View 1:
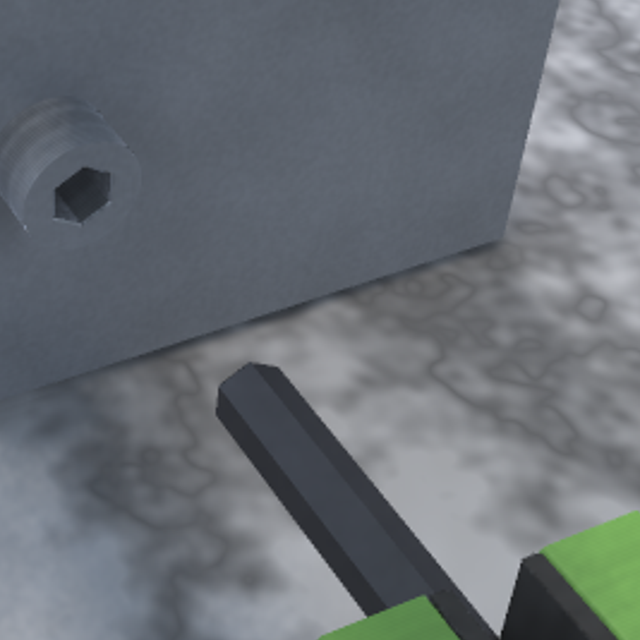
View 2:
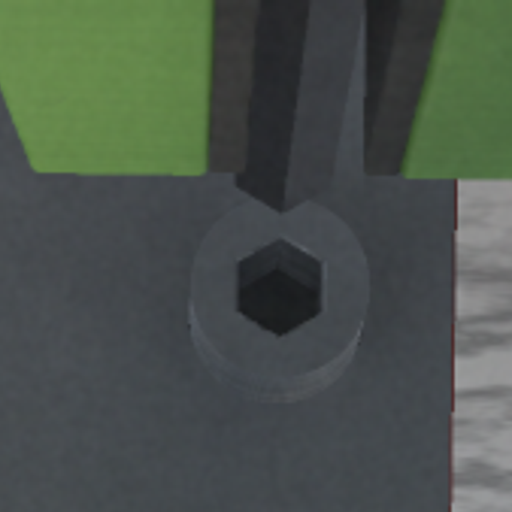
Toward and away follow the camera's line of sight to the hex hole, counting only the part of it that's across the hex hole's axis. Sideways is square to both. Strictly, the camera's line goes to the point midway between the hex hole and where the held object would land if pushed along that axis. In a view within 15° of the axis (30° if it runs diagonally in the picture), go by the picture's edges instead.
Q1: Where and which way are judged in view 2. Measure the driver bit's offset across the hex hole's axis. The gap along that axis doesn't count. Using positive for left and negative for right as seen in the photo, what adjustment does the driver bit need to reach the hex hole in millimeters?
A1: -0.9 mm
